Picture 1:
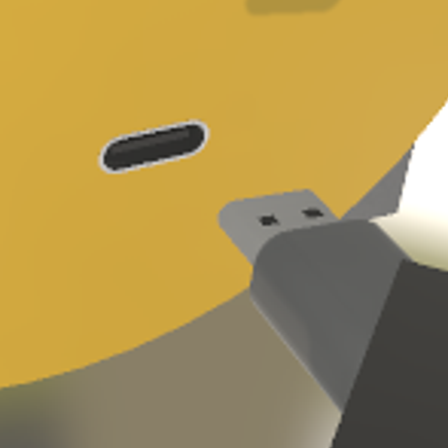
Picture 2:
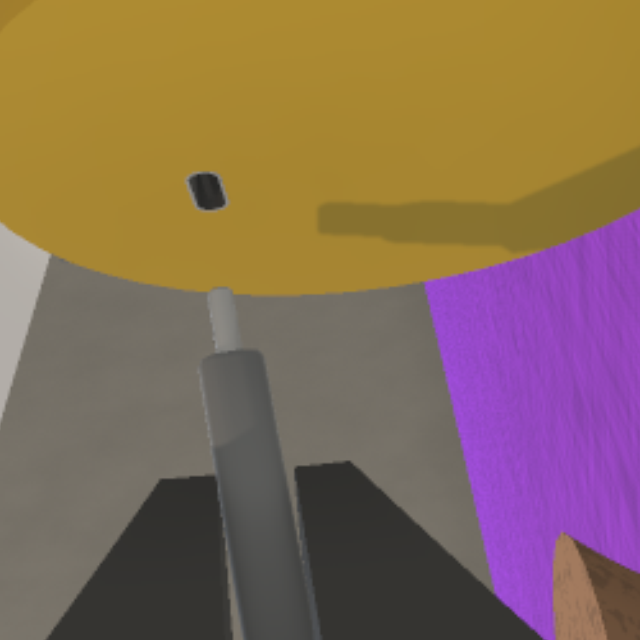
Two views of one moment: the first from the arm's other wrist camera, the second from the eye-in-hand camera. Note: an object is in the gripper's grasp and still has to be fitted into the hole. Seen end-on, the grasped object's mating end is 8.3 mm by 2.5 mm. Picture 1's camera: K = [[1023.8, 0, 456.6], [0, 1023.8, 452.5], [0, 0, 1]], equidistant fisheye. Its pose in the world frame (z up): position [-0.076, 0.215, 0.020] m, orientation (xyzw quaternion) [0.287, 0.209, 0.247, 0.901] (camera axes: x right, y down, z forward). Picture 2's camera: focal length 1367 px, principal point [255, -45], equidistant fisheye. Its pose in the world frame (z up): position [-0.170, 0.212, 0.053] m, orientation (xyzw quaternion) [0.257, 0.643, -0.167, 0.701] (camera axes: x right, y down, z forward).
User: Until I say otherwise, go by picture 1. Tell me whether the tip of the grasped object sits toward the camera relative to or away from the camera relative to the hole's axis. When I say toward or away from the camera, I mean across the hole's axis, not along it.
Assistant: Away
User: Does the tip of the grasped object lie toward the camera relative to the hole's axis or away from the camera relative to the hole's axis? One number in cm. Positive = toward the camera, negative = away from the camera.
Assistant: -0.3
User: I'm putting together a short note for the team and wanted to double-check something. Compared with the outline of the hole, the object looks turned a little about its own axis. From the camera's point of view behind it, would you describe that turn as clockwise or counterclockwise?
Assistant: Clockwise
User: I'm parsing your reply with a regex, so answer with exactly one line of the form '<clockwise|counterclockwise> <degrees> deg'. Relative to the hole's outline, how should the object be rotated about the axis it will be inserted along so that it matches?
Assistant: counterclockwise 5 deg
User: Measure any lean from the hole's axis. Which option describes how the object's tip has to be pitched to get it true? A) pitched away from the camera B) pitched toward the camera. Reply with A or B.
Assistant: B
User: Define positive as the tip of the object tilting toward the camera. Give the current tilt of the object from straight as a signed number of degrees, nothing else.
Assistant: -3
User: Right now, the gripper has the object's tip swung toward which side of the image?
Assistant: Left
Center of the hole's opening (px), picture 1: [154, 146]
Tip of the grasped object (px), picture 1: [265, 207]
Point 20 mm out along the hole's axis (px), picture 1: [273, 309]
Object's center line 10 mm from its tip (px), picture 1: [335, 284]
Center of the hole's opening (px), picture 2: [207, 191]
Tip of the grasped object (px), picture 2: [220, 301]
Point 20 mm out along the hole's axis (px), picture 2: [225, 383]
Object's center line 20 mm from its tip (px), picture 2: [253, 494]
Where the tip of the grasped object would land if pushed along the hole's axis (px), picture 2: [212, 211]
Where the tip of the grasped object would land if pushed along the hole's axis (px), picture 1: [209, 136]
